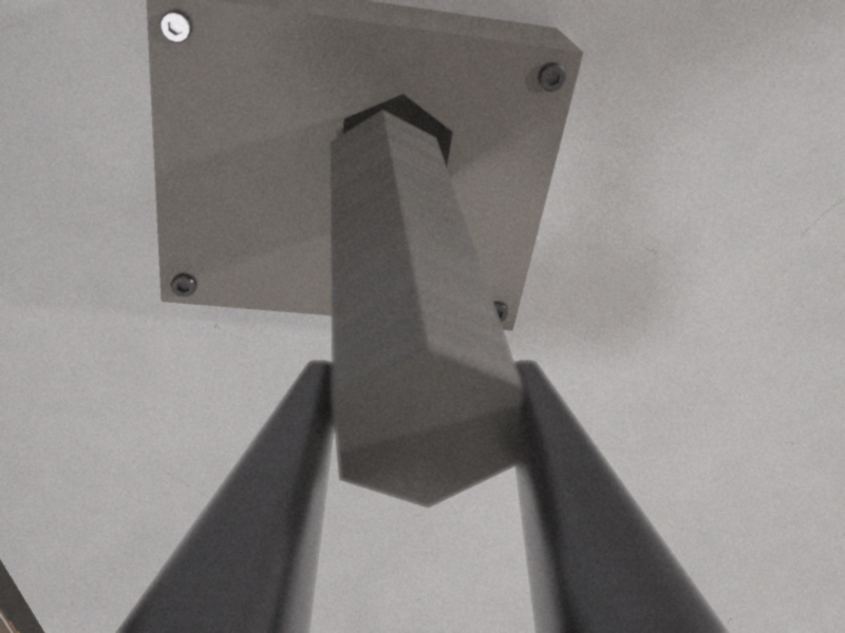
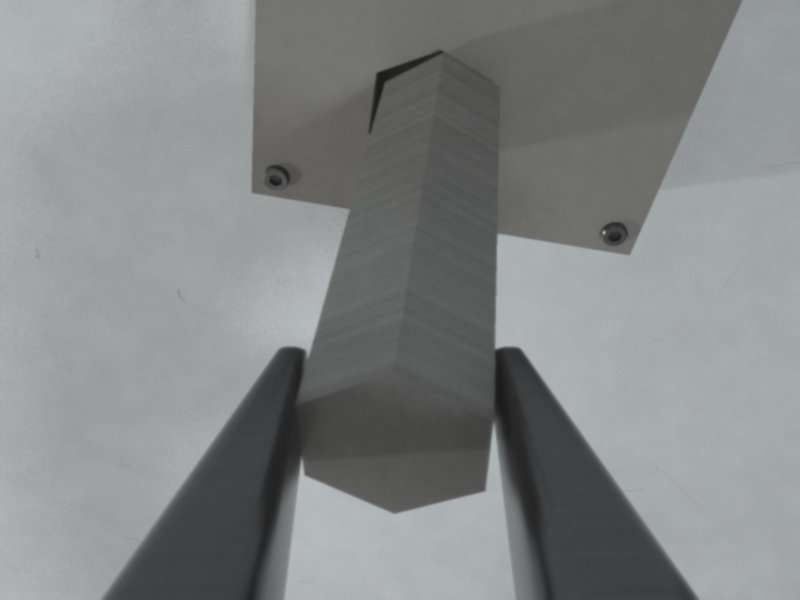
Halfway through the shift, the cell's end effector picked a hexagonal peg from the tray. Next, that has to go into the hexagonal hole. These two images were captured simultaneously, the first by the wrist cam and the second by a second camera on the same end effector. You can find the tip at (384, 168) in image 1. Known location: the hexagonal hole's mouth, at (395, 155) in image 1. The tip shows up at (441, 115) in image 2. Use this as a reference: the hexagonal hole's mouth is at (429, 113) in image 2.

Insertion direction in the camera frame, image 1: [-0.07, -0.54, 0.84]
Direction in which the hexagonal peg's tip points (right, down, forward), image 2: [0.11, -0.64, 0.76]

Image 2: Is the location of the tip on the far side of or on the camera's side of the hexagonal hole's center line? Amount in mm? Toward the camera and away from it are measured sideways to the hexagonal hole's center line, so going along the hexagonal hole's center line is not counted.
2 mm to the camera's side
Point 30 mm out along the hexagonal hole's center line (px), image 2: (421, 197)
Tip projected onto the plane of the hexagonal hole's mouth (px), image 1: (384, 162)
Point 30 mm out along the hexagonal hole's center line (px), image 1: (402, 214)

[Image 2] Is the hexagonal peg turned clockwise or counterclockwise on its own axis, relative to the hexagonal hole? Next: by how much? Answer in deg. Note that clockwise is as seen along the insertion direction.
9 deg counterclockwise

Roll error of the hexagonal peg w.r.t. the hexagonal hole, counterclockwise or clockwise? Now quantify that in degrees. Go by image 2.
9 deg counterclockwise
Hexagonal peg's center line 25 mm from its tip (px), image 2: (431, 183)

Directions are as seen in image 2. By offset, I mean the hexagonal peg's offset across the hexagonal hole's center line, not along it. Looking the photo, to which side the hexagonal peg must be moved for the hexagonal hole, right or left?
Left
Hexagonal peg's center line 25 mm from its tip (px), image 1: (393, 220)
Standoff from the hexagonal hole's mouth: 3 mm
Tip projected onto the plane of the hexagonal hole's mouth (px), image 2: (441, 106)
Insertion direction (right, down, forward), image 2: [0.07, -0.66, 0.75]

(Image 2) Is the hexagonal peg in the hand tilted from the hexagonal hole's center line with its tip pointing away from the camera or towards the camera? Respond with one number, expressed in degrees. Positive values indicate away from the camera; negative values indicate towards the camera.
+1

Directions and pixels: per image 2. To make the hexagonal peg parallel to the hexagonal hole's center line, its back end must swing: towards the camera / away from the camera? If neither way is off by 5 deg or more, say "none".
none

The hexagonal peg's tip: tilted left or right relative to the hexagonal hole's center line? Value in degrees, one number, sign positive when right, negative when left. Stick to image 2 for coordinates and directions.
+2

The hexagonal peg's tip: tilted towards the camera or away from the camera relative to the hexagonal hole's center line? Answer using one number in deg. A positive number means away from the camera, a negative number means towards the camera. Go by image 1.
-1
